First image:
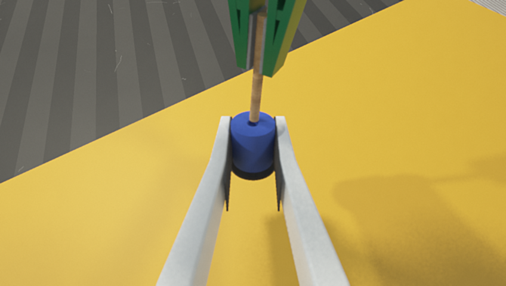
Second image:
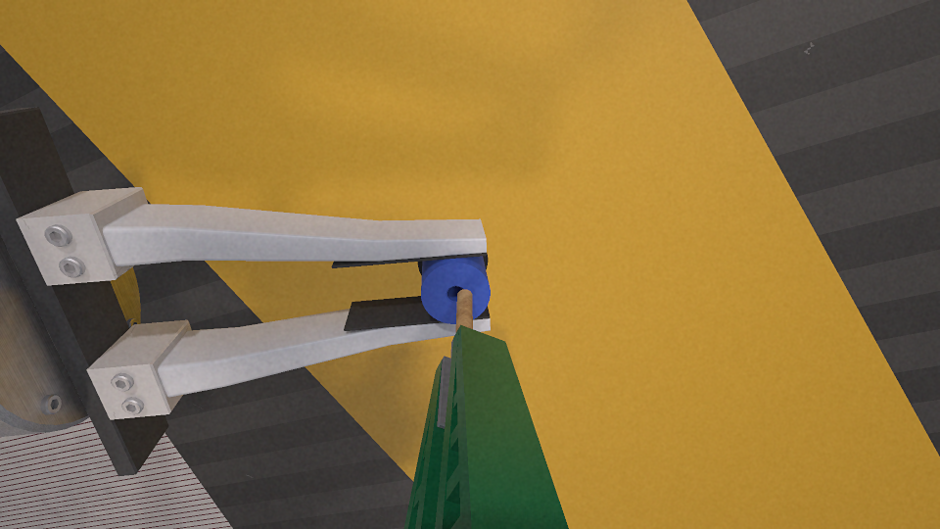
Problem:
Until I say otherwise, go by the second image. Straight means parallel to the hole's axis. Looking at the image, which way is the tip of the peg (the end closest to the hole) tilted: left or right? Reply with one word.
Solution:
right
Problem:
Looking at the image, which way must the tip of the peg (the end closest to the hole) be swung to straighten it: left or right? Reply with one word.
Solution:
left
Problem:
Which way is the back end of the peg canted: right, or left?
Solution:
It's canted left.
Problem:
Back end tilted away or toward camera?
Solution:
away
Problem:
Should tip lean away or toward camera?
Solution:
away
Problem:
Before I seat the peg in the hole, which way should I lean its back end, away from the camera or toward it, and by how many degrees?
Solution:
Toward the camera, by 4 degrees.
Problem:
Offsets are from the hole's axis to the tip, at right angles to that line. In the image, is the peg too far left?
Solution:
No
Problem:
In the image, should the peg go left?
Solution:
Yes
